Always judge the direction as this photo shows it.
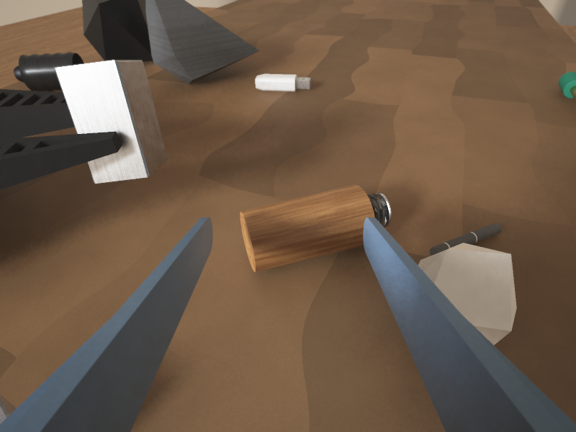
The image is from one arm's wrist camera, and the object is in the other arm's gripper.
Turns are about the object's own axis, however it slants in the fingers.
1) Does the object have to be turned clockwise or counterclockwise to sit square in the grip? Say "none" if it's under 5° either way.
counterclockwise
